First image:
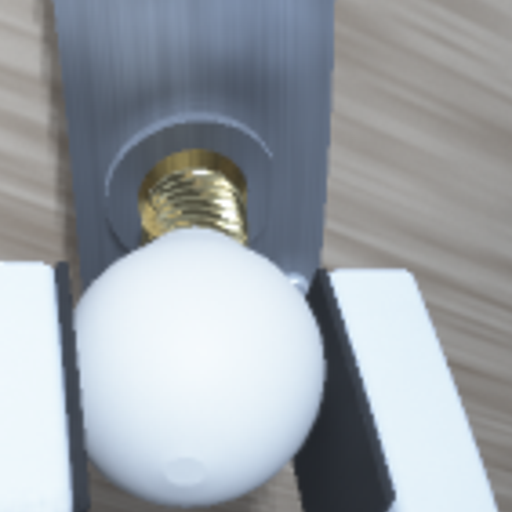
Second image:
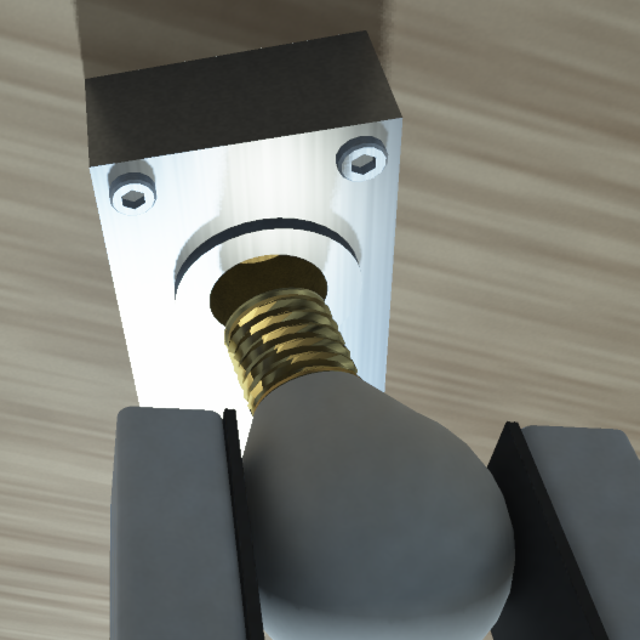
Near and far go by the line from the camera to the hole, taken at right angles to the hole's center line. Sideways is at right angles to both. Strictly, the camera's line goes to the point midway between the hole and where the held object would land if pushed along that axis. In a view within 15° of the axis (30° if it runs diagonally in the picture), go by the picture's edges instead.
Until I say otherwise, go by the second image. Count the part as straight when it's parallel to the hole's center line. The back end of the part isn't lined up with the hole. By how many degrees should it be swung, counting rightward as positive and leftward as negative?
-8°
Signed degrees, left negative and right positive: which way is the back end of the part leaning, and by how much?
+8°
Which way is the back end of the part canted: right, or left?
It's canted right.
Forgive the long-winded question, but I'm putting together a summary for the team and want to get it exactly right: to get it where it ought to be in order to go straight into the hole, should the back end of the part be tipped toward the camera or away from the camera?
Toward
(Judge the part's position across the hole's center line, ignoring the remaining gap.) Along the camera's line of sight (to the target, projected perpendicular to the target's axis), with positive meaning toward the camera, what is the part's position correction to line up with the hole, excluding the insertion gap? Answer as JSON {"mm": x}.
{"mm": 1}
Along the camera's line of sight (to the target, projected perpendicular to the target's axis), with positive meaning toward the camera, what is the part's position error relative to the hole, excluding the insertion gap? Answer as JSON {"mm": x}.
{"mm": -1}
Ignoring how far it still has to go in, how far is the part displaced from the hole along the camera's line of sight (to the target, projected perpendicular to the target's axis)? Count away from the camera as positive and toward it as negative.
+1 mm
